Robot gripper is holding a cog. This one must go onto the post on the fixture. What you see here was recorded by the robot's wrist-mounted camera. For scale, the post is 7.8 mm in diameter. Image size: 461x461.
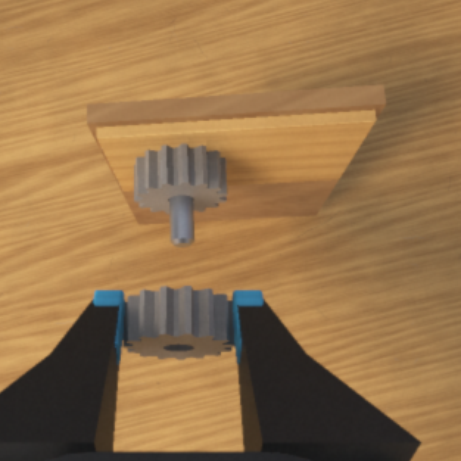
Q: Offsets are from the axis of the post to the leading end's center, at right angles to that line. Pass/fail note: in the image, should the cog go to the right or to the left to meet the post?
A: To the right
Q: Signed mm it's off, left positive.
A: 1.7 mm
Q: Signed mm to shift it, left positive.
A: -1.7 mm
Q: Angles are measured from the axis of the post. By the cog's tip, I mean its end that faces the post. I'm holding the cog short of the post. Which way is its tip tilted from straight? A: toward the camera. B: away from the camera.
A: B
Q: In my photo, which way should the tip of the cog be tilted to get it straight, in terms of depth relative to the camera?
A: Toward the camera
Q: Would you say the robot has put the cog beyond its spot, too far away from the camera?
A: No
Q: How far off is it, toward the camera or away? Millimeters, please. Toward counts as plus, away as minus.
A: +13.8 mm
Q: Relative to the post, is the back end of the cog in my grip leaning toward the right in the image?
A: No
